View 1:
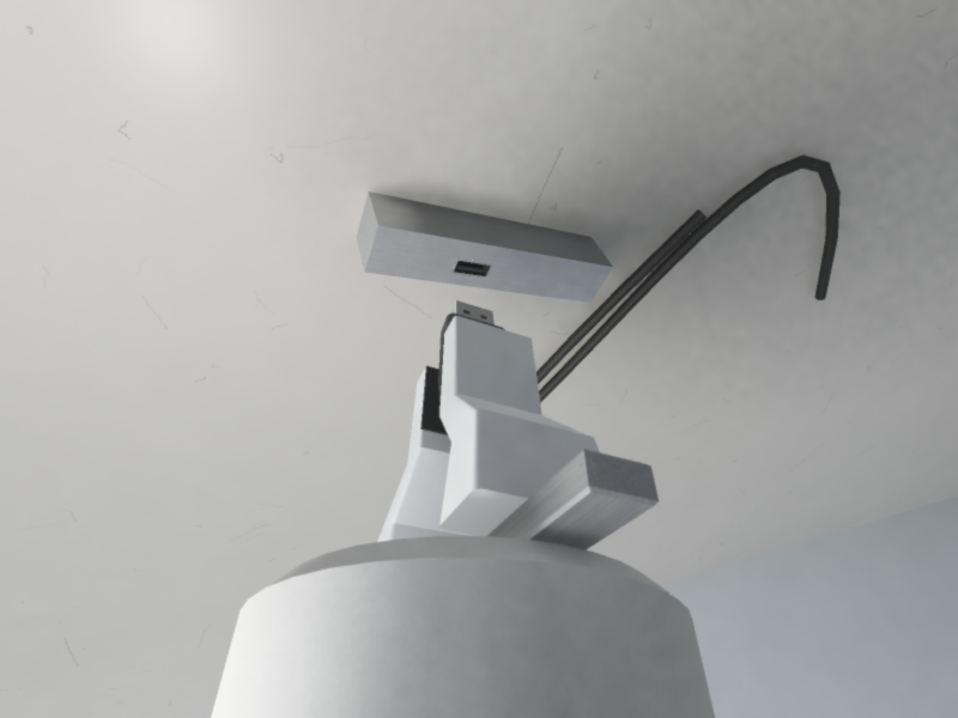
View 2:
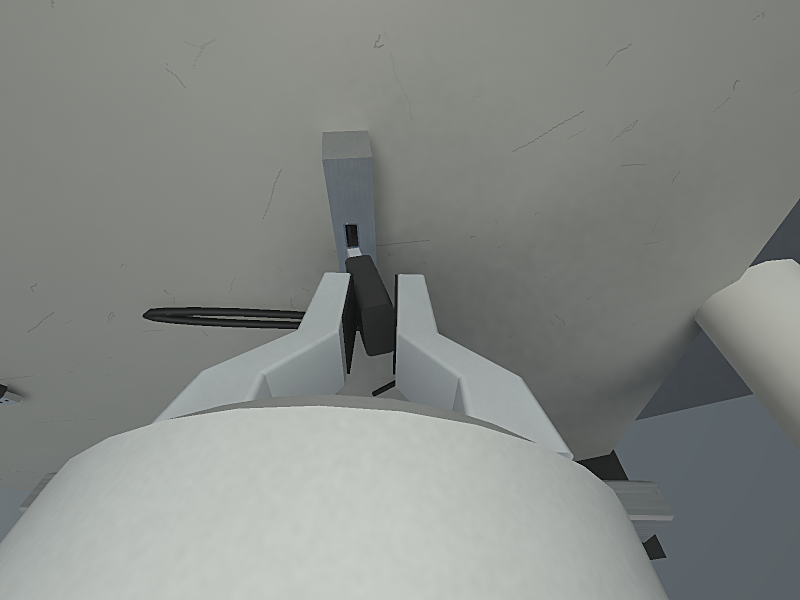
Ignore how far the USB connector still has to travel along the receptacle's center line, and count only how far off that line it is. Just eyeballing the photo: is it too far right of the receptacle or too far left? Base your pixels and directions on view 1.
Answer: It's too far left.
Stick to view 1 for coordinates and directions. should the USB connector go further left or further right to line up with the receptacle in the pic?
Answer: further right
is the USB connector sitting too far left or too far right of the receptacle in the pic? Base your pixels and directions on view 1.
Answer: too far left
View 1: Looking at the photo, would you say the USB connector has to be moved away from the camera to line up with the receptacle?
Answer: Yes
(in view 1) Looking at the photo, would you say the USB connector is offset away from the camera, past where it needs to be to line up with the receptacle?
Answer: No
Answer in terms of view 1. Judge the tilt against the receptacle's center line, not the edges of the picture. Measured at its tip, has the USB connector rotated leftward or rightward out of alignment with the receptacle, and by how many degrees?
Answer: Rightward, 9°
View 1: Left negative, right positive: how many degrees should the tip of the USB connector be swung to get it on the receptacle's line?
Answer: -9°
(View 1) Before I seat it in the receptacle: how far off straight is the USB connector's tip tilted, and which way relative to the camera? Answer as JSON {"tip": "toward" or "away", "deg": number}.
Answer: {"tip": "away", "deg": 18}
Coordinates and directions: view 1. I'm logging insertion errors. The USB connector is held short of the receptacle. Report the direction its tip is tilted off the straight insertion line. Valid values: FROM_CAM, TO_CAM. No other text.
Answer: FROM_CAM
